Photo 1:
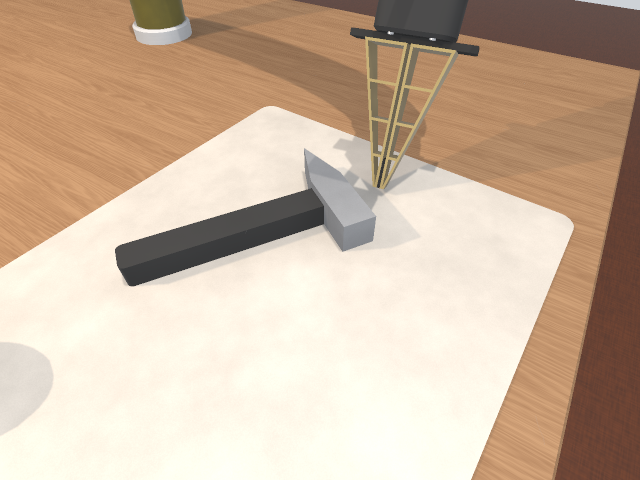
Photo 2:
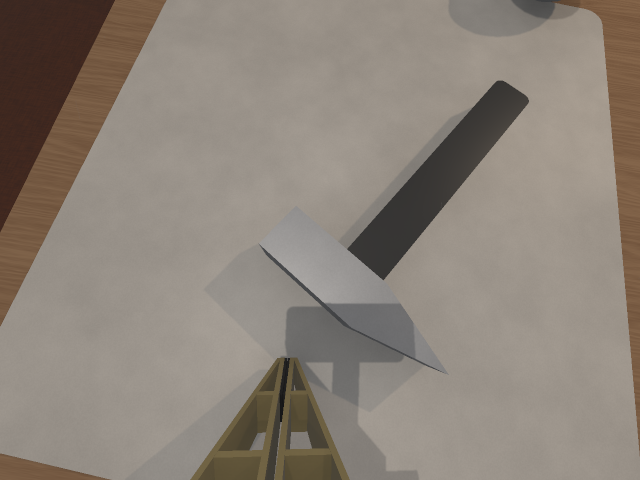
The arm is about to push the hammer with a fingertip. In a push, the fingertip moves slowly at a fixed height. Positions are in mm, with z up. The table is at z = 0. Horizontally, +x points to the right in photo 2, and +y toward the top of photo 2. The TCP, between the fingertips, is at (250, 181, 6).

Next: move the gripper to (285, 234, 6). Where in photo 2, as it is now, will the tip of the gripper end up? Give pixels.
(349, 274)

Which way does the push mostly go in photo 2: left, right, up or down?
up

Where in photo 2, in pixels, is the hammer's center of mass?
(348, 273)

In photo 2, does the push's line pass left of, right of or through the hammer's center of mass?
Through it

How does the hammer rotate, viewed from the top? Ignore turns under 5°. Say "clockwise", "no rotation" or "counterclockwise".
no rotation
